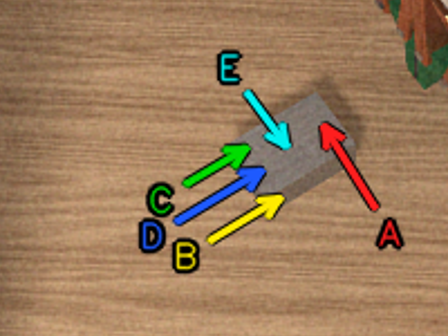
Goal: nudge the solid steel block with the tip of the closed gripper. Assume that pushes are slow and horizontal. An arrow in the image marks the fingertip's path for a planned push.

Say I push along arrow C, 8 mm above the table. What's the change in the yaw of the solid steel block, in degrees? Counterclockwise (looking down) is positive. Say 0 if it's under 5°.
-10
